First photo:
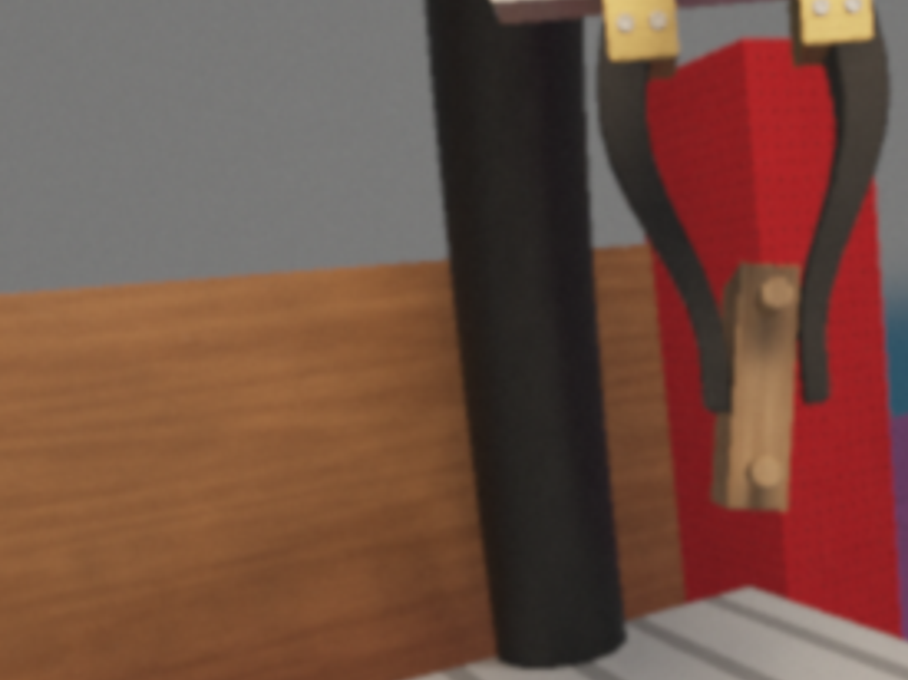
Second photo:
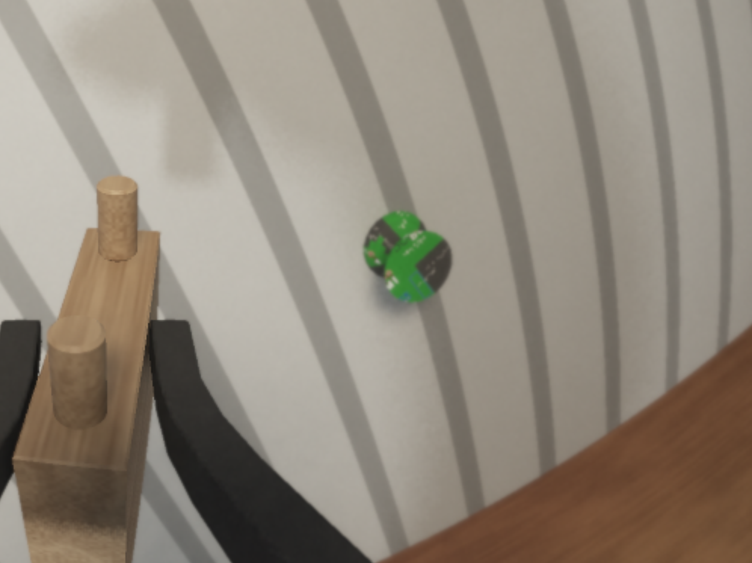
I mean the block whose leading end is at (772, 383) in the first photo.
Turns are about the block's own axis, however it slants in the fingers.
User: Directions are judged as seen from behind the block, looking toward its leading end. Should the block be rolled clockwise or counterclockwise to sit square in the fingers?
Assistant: clockwise

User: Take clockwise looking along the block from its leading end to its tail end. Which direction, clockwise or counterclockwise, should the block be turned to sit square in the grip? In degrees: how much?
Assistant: counterclockwise, 9°

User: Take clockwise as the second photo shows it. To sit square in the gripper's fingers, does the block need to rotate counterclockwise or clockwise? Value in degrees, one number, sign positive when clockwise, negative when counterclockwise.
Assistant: -9
